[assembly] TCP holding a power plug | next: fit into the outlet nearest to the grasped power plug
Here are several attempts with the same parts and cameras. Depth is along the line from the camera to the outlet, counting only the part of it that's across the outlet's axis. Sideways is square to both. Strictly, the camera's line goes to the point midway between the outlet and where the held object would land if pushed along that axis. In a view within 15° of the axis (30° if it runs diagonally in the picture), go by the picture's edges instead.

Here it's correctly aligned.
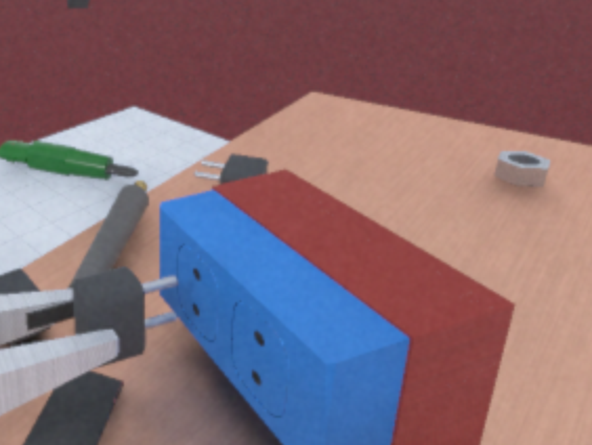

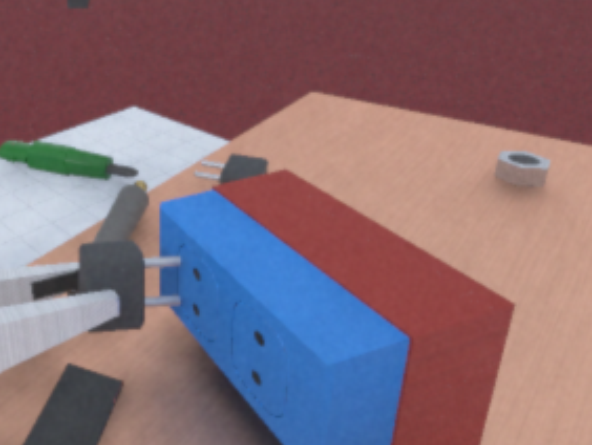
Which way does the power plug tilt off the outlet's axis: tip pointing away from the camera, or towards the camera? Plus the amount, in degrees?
Towards, 5 degrees

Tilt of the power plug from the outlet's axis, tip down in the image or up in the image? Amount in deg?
Down, 10 degrees

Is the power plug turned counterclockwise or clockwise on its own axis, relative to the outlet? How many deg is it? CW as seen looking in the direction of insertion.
Counterclockwise, 9 degrees

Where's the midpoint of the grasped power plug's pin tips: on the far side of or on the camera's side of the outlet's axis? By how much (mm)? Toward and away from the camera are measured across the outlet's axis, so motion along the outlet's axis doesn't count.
Far side, 4.3 mm
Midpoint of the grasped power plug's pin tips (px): [180, 280]
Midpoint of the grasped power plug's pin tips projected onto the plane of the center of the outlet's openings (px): [187, 278]
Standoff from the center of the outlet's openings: 3.6 mm

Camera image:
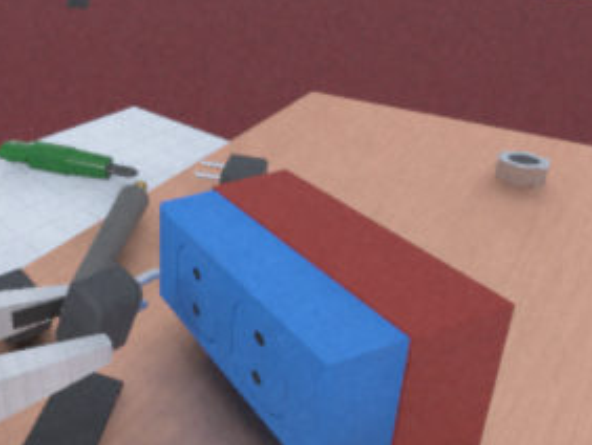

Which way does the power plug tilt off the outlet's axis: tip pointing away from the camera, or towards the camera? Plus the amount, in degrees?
Away, 18 degrees

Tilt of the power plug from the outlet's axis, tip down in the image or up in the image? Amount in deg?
Up, 9 degrees

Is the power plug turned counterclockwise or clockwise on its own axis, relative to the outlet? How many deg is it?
Clockwise, 15 degrees
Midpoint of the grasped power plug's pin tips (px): [151, 287]
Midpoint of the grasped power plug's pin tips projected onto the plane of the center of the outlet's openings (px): [192, 276]
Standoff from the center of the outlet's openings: 20.4 mm

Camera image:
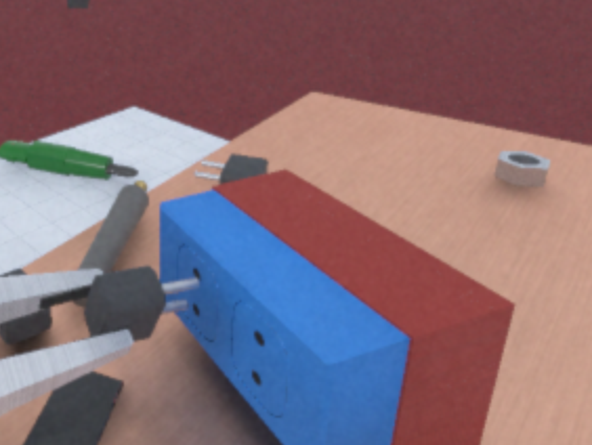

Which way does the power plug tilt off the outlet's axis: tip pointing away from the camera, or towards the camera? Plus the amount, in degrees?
Towards, 1 degree

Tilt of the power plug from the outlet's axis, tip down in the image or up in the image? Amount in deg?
Down, 4 degrees

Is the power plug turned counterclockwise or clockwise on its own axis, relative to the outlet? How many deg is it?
Clockwise, 25 degrees

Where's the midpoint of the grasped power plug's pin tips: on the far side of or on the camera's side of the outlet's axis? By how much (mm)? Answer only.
Camera's side, 5.0 mm
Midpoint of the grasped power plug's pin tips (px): [192, 293]
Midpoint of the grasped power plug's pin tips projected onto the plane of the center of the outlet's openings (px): [201, 291]
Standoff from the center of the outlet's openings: 4.6 mm

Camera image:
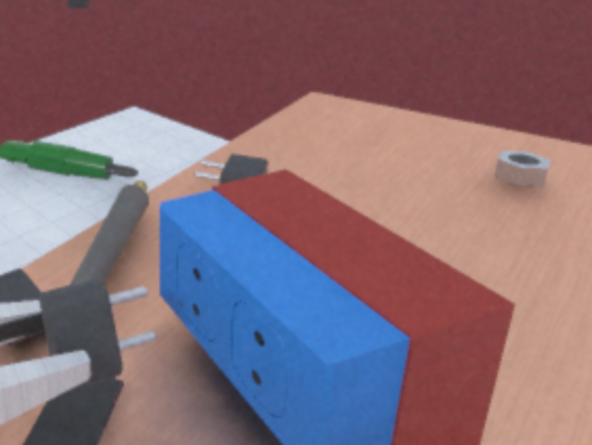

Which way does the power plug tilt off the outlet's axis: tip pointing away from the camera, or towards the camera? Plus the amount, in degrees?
Towards, 1 degree

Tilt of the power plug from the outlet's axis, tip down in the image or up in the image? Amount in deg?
0 degrees

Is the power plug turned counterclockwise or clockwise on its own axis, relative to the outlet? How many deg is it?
Counterclockwise, 23 degrees

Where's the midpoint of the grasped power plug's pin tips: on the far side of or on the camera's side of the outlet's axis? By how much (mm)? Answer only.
Camera's side, 3.8 mm
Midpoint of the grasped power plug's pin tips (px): [150, 313]
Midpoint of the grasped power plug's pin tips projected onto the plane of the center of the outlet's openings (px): [202, 298]
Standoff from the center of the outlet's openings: 25.4 mm

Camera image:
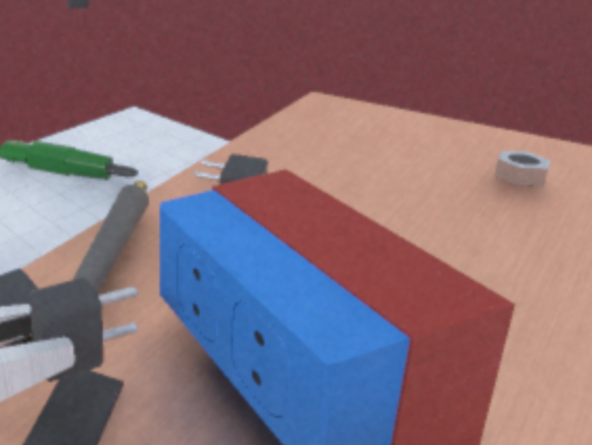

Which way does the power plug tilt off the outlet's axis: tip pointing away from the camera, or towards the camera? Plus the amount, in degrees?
0 degrees

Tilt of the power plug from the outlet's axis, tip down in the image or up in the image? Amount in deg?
0 degrees

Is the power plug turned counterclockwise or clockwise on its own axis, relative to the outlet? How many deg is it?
0 degrees

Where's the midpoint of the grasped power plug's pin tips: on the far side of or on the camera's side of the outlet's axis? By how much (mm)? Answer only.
Camera's side, 0.1 mm
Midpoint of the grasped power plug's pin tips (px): [135, 309]
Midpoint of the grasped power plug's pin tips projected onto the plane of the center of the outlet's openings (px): [196, 292]
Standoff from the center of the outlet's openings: 29.7 mm

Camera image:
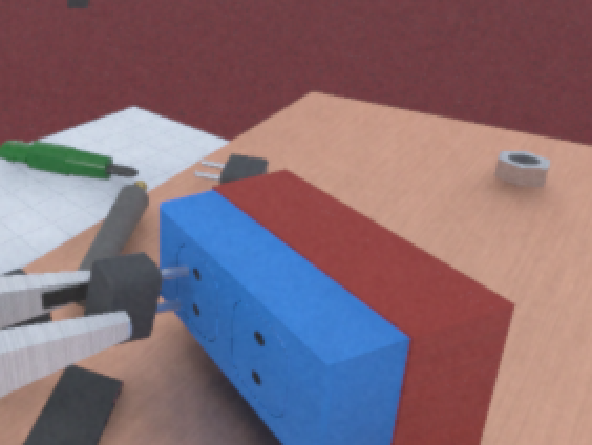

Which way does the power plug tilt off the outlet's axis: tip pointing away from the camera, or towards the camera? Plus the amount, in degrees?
Away, 9 degrees

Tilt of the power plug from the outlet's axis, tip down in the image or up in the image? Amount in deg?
Down, 4 degrees

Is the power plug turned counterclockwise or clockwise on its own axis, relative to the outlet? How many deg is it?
Clockwise, 4 degrees

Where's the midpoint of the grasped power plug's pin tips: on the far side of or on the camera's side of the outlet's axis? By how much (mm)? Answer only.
Far side, 6.3 mm
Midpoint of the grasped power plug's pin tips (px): [183, 287]
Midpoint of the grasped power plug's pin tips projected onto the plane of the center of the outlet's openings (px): [187, 286]
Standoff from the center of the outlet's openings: 2.2 mm

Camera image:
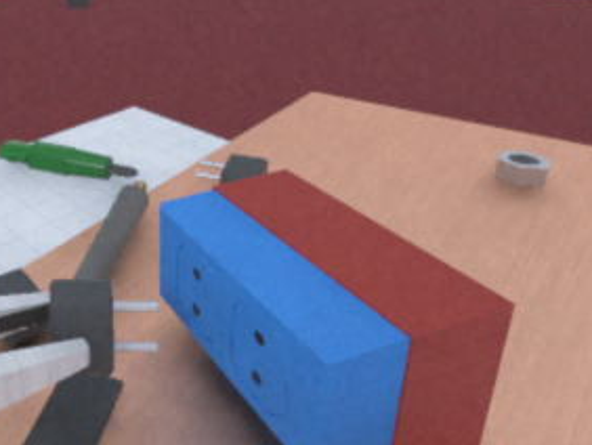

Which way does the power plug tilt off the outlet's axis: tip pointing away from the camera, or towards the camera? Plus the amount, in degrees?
Towards, 14 degrees

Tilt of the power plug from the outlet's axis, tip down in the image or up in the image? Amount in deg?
Down, 15 degrees

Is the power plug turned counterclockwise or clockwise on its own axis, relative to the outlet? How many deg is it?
Counterclockwise, 6 degrees

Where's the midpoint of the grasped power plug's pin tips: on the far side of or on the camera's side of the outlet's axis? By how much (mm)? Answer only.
Camera's side, 7.9 mm
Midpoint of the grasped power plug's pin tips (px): [158, 327]
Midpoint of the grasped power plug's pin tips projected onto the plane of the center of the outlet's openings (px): [212, 311]
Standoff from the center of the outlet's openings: 25.4 mm
